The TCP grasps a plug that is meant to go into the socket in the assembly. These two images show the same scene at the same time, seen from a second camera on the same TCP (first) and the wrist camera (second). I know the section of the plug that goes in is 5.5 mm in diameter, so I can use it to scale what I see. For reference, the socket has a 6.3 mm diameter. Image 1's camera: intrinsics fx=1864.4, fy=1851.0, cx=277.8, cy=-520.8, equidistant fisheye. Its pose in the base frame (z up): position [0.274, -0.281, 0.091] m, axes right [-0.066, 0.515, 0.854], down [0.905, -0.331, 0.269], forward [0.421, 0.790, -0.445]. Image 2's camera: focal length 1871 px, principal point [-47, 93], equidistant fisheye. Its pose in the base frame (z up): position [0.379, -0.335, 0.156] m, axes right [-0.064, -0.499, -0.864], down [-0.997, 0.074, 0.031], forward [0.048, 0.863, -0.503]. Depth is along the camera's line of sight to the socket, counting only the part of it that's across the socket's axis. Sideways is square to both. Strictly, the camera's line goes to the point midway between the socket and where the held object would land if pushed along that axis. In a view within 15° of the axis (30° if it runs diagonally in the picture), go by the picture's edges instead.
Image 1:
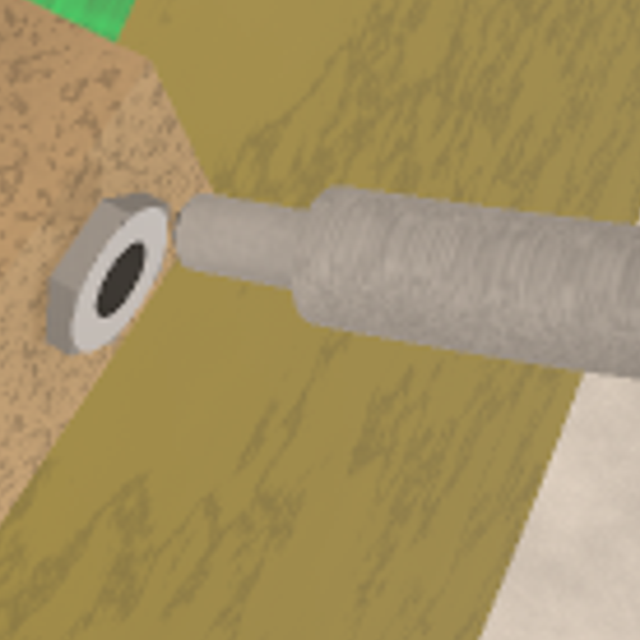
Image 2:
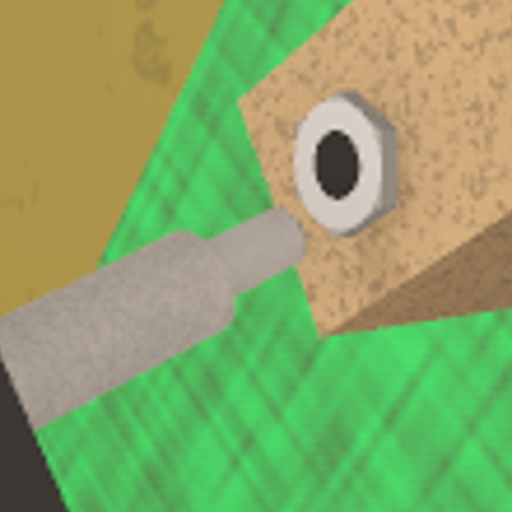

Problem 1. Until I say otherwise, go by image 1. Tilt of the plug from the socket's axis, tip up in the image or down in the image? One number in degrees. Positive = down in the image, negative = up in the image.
13

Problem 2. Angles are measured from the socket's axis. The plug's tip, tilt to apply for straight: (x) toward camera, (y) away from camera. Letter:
x

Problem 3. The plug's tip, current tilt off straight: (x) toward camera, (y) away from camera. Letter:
y

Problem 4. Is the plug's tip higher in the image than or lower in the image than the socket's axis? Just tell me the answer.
Higher

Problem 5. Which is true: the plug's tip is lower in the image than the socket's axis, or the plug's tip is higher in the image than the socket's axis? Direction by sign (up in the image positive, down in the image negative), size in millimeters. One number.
5.4
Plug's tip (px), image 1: [188, 229]
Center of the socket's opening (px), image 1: [120, 279]
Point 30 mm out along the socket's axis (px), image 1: [501, 466]
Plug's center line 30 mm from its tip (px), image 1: [599, 297]
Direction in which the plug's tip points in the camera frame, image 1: [-0.86, 0.05, 0.51]
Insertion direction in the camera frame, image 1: [-0.85, -0.27, 0.44]
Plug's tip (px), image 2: [291, 232]
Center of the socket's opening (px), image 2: [336, 165]
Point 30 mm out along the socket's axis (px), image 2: [60, 184]
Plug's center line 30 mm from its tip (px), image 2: [22, 371]
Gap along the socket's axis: 3.8 mm
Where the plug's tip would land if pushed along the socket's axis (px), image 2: [322, 228]
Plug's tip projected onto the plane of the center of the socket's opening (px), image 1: [142, 206]
